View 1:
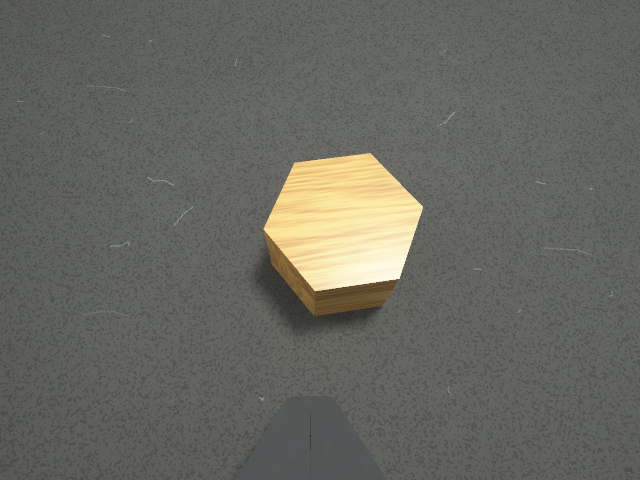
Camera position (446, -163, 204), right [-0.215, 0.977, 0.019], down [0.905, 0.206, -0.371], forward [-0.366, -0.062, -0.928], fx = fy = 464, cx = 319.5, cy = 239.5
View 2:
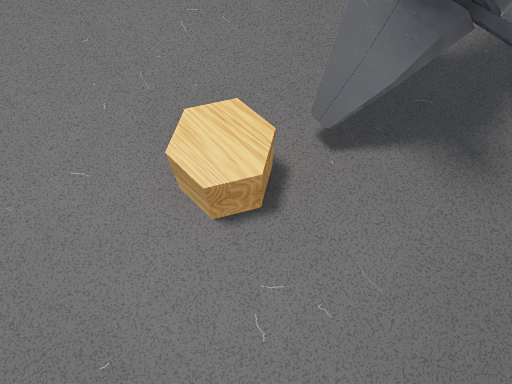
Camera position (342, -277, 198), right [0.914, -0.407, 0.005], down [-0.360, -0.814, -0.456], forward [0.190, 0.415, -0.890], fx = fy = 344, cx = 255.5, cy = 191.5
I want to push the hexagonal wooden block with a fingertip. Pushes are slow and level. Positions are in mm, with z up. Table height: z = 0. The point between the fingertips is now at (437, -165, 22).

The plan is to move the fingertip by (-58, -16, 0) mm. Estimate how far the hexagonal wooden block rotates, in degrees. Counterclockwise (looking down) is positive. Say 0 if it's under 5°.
-19

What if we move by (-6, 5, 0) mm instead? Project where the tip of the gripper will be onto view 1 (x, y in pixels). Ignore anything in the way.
(328, 386)

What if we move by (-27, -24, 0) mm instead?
(266, 316)
